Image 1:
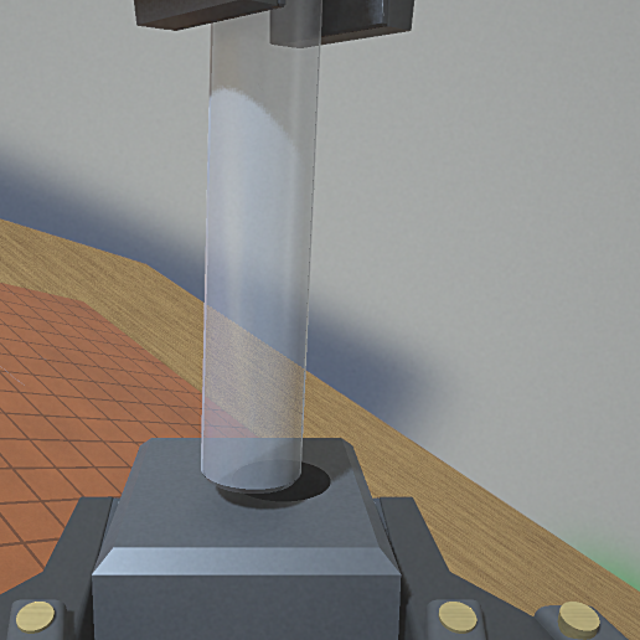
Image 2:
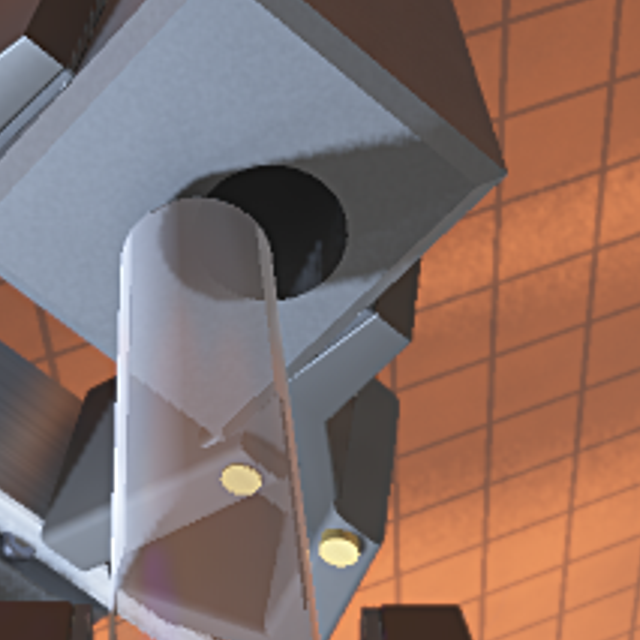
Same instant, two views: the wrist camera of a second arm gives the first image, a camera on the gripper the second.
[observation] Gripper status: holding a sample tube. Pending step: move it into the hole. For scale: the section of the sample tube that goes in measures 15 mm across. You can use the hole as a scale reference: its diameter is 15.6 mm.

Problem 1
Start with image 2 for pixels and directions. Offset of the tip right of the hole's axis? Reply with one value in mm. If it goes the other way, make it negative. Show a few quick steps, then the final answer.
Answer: Tip at [196, 259], hole at [270, 234]
Gap along the axis ≈ 3.4 mm
Pushed straight in, it lands at [196, 244]
Its miss has a component of 73.9 px left
Scale that way ≈ 9.86 px/mm
Offset = 73.9 / 9.86 = 7.5 mm
Final answer: -7.5
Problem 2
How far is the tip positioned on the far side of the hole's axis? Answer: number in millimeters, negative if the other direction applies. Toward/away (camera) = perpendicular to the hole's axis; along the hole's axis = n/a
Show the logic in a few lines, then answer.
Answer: Image 2: tip at [196, 259], hole at [270, 234]
Image 1: tip at [250, 474], hole at [281, 479]
Let g be the gap along the axis, d the offset away from image 2's camera, and s the offset to the right in image 2
s ≈ -7.5 mm
In image 2 it looks 2.2 mm out along the axis: 0.47 g + 0.88 d + 0.04 s = 2.2
In image 1 it looks 0.6 mm out along the axis: 0.91 g - 0.29 d + 0.29 s = 0.6
Solving: g = 3.4 mm, d = 1.0 mm
Final answer: +1.0
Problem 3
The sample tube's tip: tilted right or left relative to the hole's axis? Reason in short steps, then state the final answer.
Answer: Tip at [196, 259]
50 mm back along its center line: [211, 581]
If it were straight, that would be at [184, 580]
The difference has a component of 26.4 px right
At about 13.4 px/mm, that's 26.4 / 13.4 = 2.0 mm
Its tail end leans asin(2.0 / 50) = 2° that way, so its tip points left
Final answer: Left
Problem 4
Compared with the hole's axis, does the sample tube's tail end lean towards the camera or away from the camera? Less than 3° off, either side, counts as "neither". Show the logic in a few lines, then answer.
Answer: Tip at [196, 259]
50 mm back along its center line: [211, 581]
If it were straight, that would be at [184, 580]
The difference has a component of 1.3 px away from the camera
At about 10.75 px/mm, that's 1.3 / 10.75 = 0.1 mm
Its tail end leans asin(0.1 / 50) = 0° that way
Final answer: neither
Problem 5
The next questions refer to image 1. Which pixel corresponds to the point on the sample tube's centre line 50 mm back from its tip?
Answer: [262, 132]
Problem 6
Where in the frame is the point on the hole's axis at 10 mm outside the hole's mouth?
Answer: [281, 419]
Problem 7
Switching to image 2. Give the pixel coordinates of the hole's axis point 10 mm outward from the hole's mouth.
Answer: [272, 282]
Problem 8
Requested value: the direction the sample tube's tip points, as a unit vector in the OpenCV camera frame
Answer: [-0.02, -0.43, 0.90]
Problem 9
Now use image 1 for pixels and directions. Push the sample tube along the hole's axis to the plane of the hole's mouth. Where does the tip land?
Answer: [250, 495]
